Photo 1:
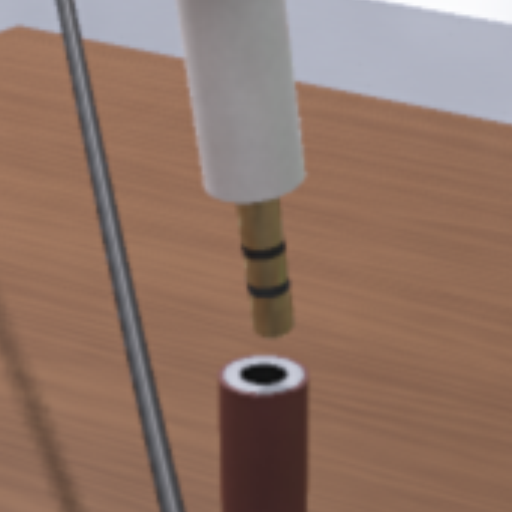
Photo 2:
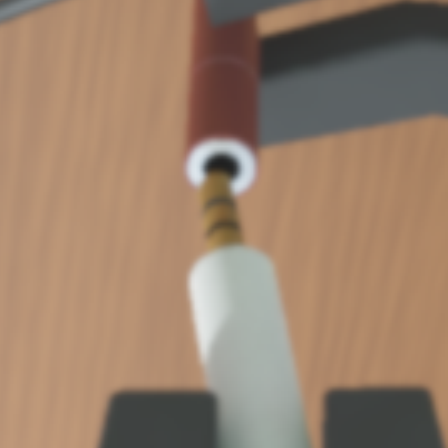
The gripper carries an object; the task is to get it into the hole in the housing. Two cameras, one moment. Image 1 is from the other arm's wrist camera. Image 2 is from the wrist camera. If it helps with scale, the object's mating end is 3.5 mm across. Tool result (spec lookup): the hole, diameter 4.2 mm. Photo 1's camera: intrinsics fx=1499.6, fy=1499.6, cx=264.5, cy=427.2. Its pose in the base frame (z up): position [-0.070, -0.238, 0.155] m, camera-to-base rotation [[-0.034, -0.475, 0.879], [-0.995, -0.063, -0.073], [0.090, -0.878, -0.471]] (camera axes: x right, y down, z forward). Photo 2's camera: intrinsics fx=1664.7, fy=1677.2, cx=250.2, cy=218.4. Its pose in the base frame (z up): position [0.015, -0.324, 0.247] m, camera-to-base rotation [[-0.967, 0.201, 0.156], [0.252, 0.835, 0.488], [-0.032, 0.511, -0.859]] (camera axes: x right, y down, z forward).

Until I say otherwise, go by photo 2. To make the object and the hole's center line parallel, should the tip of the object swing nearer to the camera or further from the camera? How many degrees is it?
5° further
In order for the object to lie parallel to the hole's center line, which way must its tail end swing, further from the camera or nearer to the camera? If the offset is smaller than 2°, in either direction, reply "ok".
nearer
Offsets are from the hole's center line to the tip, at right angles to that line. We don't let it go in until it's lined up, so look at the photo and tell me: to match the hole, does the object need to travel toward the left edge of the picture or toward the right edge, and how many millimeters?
Toward the right edge, 0.7 mm
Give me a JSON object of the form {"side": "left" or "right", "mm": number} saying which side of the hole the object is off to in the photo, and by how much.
{"side": "left", "mm": 0.7}
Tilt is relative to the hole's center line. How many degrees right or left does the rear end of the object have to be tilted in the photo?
8° left.
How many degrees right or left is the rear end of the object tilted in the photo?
8° right.
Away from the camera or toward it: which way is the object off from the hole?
toward
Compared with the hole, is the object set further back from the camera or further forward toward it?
Further forward
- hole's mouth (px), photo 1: (263, 374)
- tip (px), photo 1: (274, 331)
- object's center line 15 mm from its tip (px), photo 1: (253, 167)
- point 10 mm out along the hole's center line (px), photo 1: (263, 264)
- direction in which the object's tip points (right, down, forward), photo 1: [0.12, 0.81, 0.58]
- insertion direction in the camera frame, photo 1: [0.00, 0.88, 0.48]
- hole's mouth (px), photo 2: (221, 168)
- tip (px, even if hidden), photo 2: (214, 183)
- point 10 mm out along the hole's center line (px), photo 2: (220, 226)
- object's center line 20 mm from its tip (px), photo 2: (241, 323)
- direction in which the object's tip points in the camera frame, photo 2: [-0.14, -0.65, 0.75]
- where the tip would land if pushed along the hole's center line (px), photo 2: (215, 161)
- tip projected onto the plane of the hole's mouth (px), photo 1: (274, 372)
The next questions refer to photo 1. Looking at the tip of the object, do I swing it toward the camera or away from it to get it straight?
Toward
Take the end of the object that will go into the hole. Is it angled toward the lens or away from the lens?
Away from the lens
